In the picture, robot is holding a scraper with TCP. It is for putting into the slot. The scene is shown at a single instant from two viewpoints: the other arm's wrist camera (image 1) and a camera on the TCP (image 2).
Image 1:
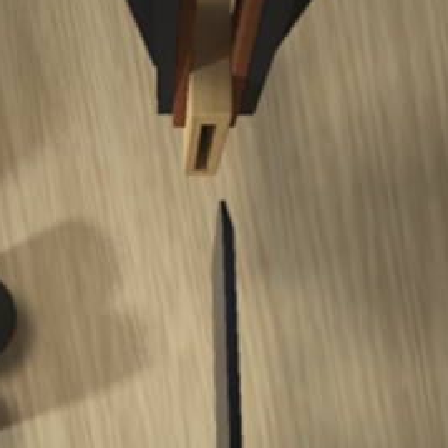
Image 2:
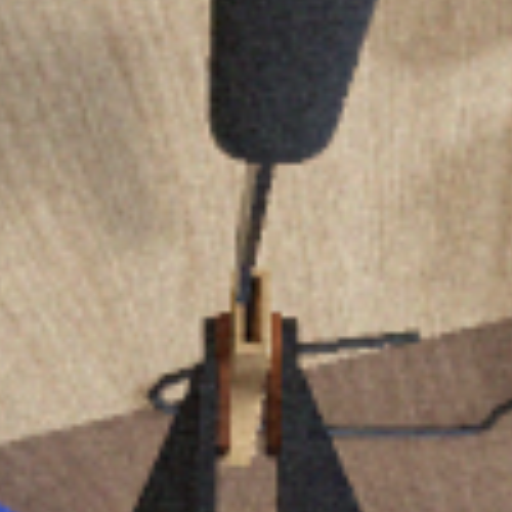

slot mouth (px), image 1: (204, 149)
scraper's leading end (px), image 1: (220, 207)
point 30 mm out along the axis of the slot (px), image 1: (204, 318)
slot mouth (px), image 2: (252, 309)
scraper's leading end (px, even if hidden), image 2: (239, 283)
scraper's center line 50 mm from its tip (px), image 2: (258, 166)
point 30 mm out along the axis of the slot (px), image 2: (263, 222)
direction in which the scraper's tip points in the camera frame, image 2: [0.01, 0.05, 1.00]
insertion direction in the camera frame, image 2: [0.01, 0.22, 0.97]
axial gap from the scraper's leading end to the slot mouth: 11 mm
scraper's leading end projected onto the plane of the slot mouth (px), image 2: (236, 310)
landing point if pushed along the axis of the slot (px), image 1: (220, 148)

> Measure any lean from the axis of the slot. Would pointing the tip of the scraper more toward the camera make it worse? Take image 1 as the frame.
No

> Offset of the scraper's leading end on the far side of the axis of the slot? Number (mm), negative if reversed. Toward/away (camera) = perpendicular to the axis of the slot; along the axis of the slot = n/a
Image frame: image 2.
-1
